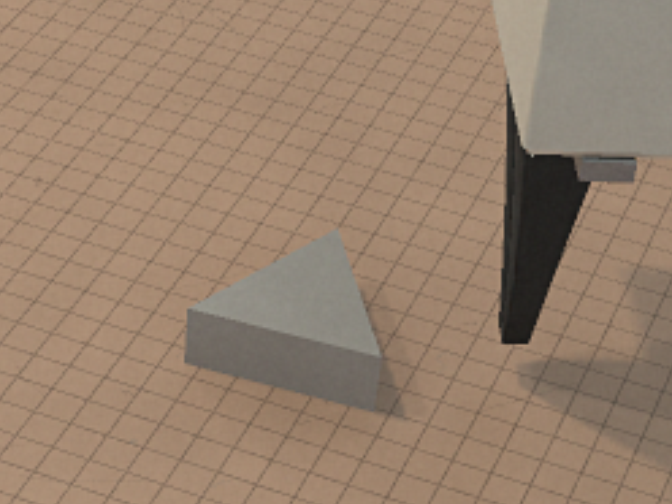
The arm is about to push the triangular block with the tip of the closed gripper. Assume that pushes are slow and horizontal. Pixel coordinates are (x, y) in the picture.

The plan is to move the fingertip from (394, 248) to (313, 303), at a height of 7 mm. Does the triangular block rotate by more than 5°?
Yes
